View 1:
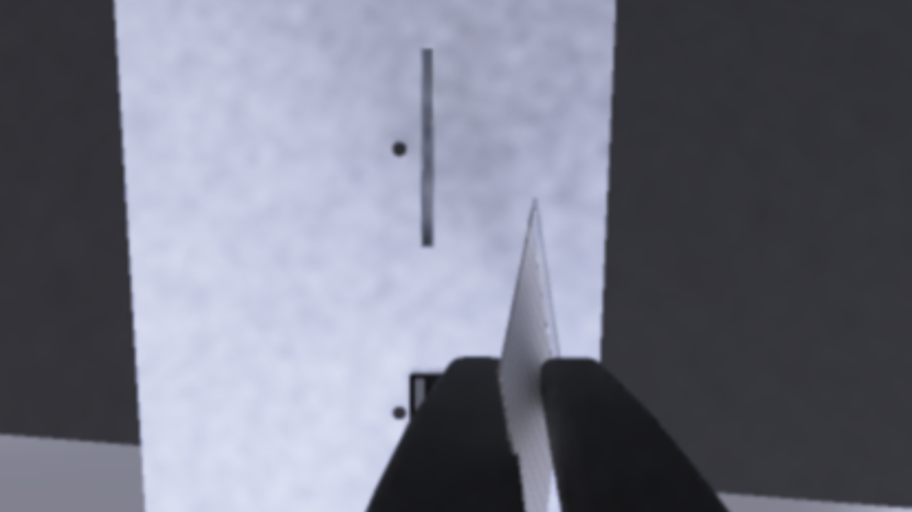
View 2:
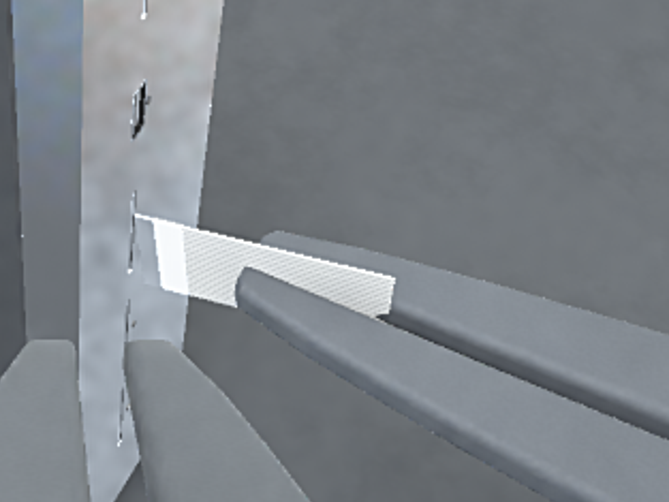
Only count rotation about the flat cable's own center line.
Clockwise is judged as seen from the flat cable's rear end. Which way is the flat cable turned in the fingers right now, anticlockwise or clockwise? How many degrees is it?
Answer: Anticlockwise, 10°

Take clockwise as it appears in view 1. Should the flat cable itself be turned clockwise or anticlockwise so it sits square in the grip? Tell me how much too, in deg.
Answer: Clockwise, 10°

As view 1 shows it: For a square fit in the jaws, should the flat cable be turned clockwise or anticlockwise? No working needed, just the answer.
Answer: Clockwise
